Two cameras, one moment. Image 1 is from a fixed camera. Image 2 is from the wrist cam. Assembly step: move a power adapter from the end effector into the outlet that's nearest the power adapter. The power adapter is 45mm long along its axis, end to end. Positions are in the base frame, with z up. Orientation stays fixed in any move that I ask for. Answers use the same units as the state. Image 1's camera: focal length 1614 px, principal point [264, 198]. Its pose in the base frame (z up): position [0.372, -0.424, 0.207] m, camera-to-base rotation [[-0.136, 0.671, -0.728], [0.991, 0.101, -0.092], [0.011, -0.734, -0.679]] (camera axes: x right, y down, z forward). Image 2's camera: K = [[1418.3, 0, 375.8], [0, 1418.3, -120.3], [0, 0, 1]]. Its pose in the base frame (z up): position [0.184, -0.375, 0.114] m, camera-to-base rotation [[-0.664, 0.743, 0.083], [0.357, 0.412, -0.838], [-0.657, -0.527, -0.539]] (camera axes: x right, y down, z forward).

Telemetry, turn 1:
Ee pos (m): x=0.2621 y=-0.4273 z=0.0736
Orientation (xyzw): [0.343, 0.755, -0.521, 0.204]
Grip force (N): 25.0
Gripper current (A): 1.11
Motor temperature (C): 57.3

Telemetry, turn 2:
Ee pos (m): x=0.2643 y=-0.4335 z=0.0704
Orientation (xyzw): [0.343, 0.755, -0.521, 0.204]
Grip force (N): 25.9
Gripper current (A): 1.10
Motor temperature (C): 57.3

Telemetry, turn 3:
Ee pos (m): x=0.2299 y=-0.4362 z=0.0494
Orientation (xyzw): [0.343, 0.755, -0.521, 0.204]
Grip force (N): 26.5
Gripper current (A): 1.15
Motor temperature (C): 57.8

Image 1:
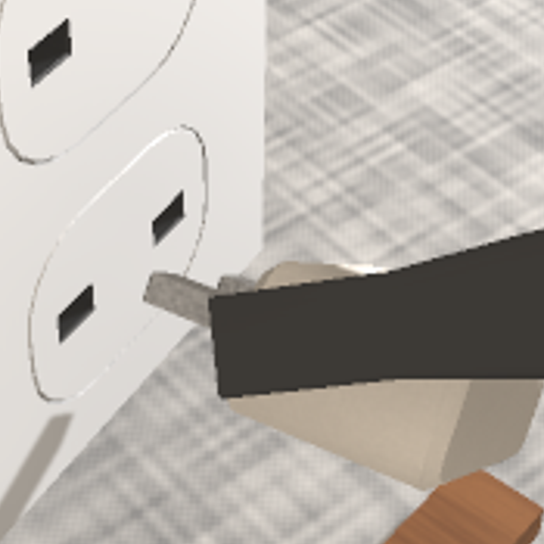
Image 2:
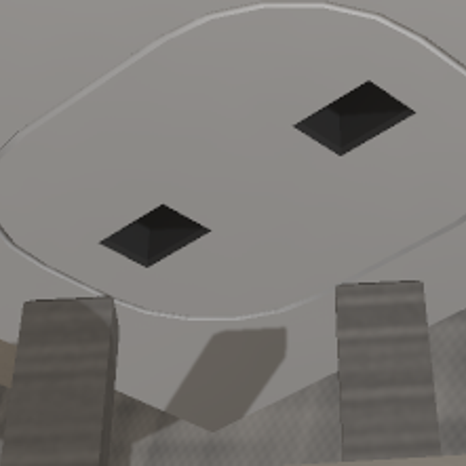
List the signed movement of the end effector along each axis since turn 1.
x=-0.0322 y=-0.0089 z=-0.0242
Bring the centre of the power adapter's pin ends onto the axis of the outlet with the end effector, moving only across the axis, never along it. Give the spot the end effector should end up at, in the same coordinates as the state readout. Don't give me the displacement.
x=0.2298 y=-0.4362 z=0.0473
